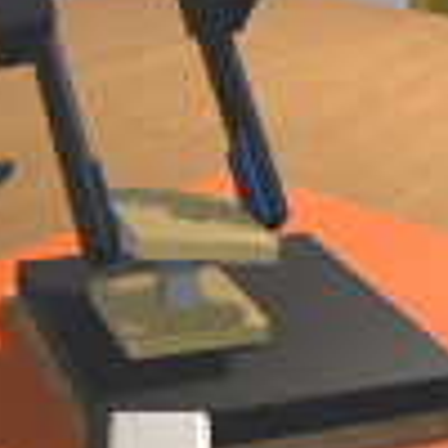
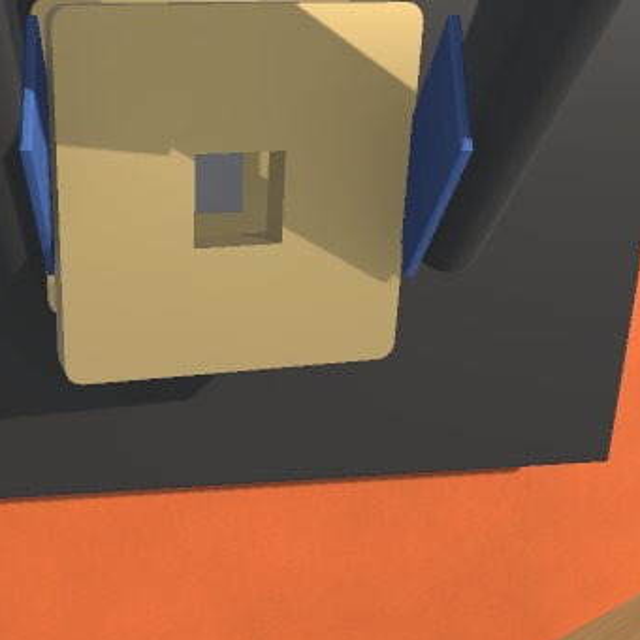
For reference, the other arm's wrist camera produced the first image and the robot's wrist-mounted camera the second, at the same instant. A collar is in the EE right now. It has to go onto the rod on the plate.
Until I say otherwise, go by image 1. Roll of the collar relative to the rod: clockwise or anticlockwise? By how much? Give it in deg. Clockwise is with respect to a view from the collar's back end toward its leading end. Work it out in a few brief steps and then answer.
Across its leading end, its midline runs from (112, 230) to (249, 236)
Matched to the rod, that would run from (113, 230) to (249, 236)
So it's rolled about 1° clockwise
So: Clockwise, 1°
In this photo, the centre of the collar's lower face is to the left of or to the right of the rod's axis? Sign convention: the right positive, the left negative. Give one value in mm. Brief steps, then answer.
Leading end at (182, 233), rod at (178, 267)
Gap along the axis ≈ 10.7 mm
Pushed straight on, it lands at (181, 267)
Its miss has a component of 3.2 px to the right
Scale that way ≈ 3.41 px/mm
Offset = 3.2 / 3.41 = 0.9 mm
So: 0.9
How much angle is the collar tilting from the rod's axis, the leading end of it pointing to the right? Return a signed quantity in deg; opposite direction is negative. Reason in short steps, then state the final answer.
Leading end at (182, 233)
10 mm back along its center line: (188, 201)
If it were straight, that would be at (184, 201)
The difference has a component of 4.3 px to the right
At about 3.49 px/mm, that's 4.3 / 3.49 = 1.2 mm
Its back end leans asin(1.2 / 10) = 7° that way, so its leading end points to the left
So: -7
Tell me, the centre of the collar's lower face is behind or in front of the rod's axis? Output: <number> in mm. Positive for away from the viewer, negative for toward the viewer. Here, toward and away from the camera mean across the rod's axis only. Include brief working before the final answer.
Image 1: leading end at (182, 233), rod at (178, 267)
Image 2: leading end at (225, 190), rod at (204, 174)
Let g be the gap along the axis, d the offset away from image 1's camera, and s the offset to the right in image 1
s ≈ 0.9 mm
In image 1 it looks 10.0 mm out along the axis: 0.92 g + 0.39 d = 10.0
In image 2 it looks 0.8 mm across the axis (right is positive): 0.85 d + 0.52 s = 0.8
Solving: g = 10.7 mm, d = 0.4 mm
So: 0.4
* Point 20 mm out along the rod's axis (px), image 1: (181, 203)
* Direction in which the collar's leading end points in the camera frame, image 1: [-0.17, 0.87, 0.46]
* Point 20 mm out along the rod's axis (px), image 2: (229, 206)
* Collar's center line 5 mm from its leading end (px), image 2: (237, 198)
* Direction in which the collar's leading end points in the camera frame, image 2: [-0.24, -0.40, 0.88]
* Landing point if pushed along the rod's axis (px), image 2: (212, 174)
